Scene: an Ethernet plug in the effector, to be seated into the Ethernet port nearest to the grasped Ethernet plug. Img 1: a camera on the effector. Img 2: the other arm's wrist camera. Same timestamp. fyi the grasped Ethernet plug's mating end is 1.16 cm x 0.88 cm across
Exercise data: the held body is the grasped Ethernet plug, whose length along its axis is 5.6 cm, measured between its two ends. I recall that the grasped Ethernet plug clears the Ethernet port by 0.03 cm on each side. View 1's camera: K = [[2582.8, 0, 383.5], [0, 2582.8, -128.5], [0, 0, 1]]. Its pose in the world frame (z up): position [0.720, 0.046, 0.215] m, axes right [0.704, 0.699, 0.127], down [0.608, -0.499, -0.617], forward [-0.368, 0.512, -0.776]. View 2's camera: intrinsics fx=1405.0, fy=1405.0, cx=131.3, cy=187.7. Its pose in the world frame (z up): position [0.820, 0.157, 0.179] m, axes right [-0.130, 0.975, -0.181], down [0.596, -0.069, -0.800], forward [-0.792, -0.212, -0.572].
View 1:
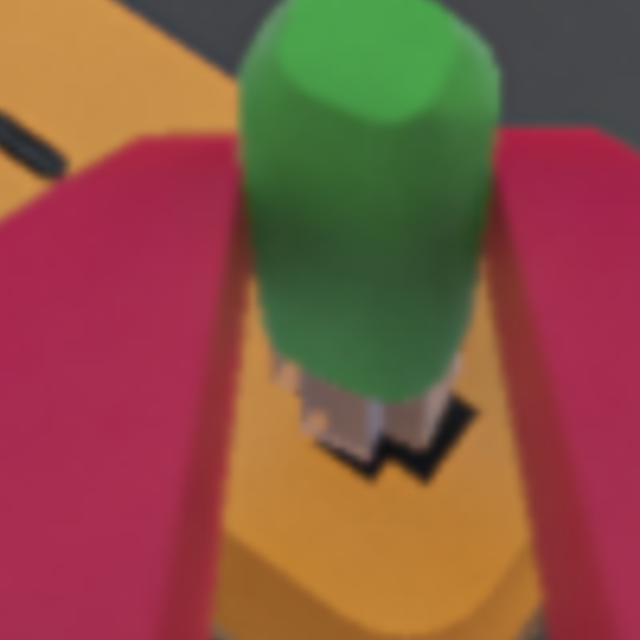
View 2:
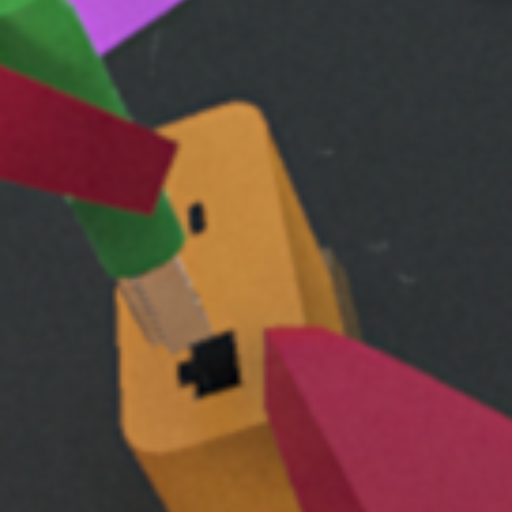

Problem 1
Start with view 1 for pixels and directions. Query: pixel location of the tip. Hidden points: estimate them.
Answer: (367, 376)

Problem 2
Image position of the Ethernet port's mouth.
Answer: (387, 402)

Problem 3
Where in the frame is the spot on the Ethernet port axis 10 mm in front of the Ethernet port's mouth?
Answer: (388, 360)

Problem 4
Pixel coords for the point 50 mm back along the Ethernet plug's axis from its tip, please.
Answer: (367, 91)

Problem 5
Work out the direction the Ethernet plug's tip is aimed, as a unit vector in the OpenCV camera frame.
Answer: [-0.01, 0.48, 0.88]

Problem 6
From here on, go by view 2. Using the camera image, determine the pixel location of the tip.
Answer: (183, 322)

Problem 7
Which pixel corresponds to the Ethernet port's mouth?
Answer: (214, 363)

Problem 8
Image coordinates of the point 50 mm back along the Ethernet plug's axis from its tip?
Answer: (34, 34)

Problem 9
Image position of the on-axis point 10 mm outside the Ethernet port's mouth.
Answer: (189, 315)

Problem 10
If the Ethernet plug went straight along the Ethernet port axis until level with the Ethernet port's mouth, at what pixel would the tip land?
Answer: (204, 363)

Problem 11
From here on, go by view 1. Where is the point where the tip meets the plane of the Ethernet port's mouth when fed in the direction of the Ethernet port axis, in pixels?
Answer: (367, 412)

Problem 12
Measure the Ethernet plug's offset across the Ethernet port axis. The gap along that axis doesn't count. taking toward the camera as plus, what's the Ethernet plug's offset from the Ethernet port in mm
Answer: +0.8 mm

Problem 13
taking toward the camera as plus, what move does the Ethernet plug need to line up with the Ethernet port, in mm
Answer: -0.8 mm

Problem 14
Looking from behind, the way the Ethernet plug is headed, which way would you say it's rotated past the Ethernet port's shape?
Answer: Counterclockwise.

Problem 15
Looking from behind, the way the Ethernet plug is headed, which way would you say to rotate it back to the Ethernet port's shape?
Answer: Clockwise.
